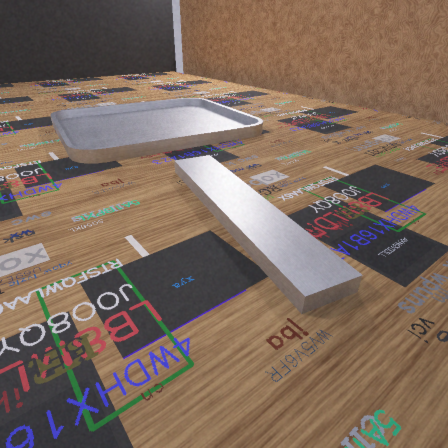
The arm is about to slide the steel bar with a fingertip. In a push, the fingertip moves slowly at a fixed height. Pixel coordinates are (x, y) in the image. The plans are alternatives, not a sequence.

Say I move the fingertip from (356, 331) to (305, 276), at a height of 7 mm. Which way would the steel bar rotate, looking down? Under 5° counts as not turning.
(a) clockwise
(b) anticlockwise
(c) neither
c

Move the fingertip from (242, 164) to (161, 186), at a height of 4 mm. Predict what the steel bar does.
It slides, and turns counterclockwise by about 30° (seen from above).

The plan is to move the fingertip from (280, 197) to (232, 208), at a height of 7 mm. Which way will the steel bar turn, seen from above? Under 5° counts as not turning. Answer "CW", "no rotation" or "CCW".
no rotation
